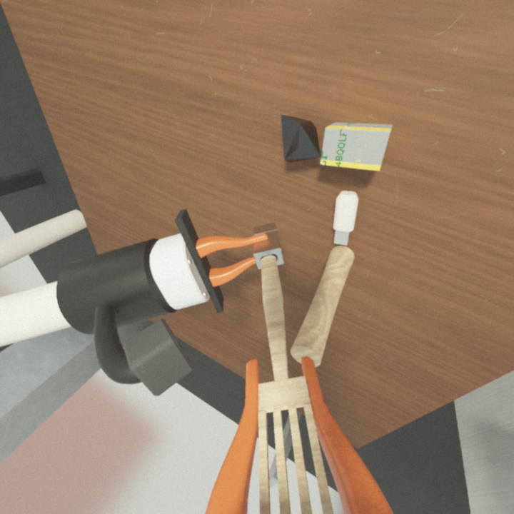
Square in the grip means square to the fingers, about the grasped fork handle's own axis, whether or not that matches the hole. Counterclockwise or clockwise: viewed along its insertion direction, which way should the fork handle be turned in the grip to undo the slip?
It should be turned clockwise in the grip.
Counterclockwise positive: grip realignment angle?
-10.1°
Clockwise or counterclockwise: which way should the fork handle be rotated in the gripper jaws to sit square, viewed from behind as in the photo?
Clockwise
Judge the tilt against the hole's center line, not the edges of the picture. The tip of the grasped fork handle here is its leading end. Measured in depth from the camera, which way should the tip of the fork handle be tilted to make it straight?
Toward the camera
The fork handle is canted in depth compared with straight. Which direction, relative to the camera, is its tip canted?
Away from the camera
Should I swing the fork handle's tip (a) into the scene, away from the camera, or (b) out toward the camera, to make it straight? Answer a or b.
b
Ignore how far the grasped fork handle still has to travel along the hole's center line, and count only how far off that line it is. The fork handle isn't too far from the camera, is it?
No, it isn't.
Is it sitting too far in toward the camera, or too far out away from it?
Too far in toward the camera
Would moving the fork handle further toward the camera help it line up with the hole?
No
